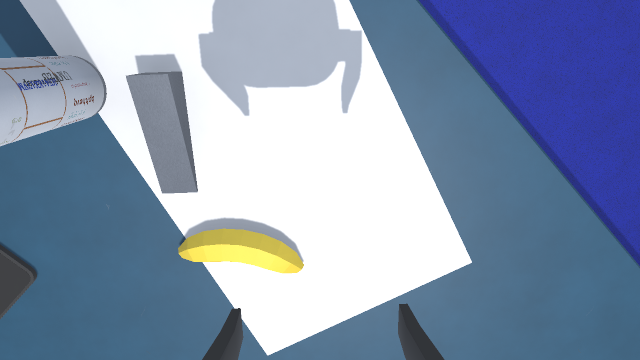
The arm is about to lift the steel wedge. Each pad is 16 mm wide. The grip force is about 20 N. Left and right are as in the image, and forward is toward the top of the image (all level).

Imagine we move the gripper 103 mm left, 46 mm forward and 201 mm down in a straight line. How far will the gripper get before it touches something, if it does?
About 208 mm
